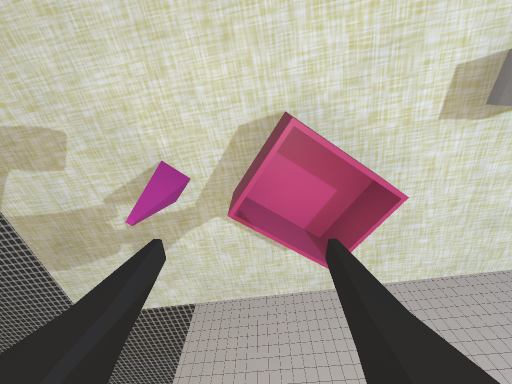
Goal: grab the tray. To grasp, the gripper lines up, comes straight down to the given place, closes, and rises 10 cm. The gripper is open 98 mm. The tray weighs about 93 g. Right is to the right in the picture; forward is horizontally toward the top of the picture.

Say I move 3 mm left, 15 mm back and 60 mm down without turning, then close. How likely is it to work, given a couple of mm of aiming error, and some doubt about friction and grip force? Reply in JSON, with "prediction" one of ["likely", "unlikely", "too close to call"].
{"prediction": "likely"}
